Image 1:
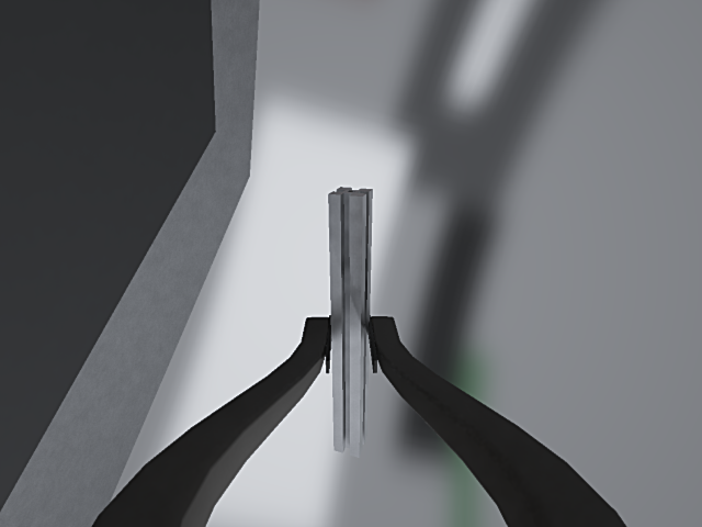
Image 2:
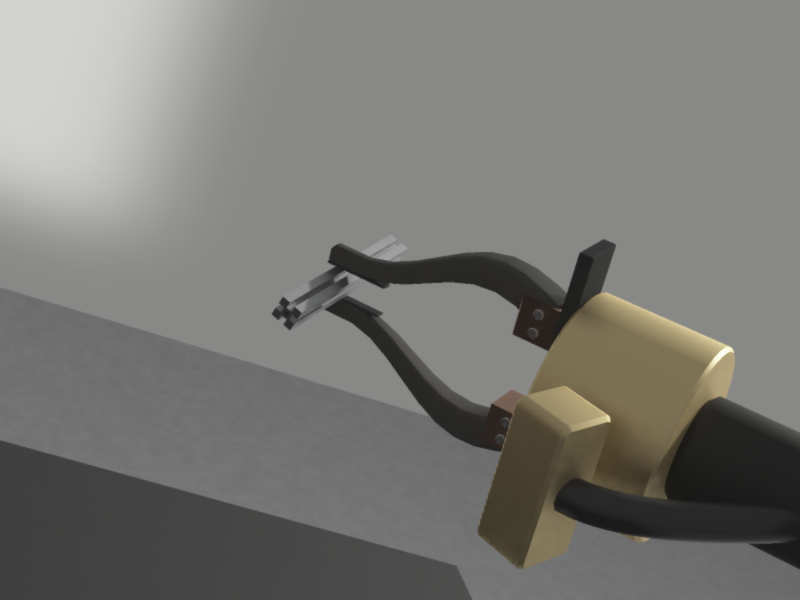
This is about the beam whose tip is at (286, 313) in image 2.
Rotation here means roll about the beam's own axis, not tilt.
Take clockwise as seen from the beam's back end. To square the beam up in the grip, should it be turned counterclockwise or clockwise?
clockwise
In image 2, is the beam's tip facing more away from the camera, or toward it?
toward
